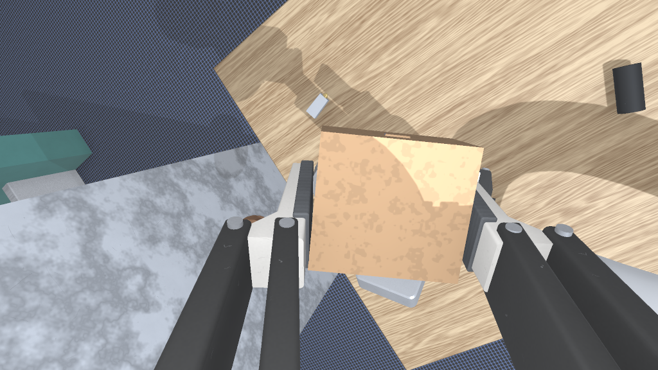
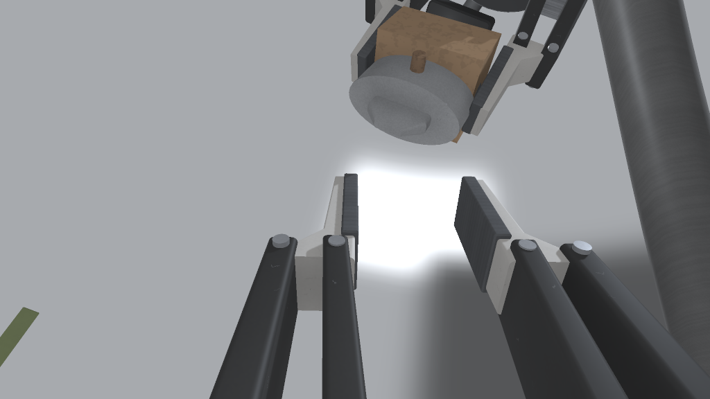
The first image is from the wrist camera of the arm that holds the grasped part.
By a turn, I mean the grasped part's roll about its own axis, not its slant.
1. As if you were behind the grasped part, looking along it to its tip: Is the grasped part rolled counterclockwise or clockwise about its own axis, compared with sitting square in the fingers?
Clockwise

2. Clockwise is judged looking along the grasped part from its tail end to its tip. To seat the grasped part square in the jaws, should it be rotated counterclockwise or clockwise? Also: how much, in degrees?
4.2° counterclockwise

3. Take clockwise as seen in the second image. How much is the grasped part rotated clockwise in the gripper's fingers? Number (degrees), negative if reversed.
-4.2

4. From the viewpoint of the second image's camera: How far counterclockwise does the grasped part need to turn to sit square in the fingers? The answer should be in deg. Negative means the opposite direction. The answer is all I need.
-4.2
